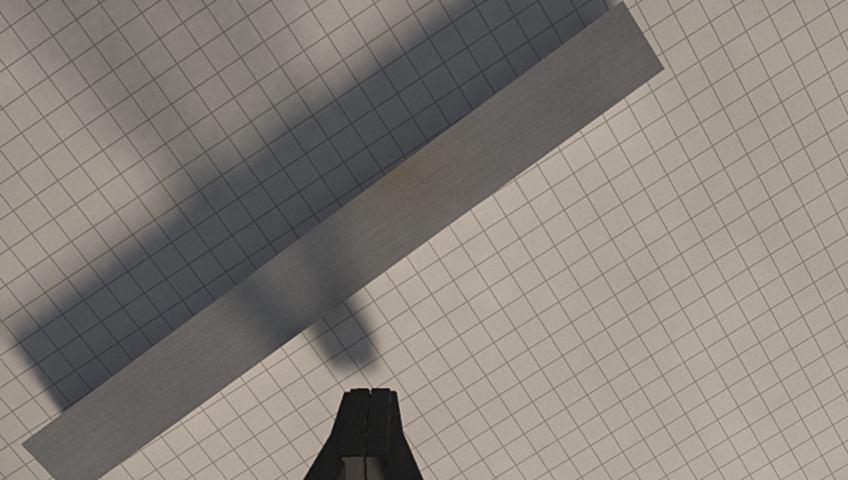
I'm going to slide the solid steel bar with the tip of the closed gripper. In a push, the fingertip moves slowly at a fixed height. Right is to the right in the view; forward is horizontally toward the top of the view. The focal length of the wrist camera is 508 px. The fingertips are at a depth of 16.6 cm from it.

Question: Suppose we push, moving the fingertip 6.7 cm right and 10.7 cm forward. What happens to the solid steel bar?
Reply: It slides, and turns counterclockwise by about 10° (seen from above).
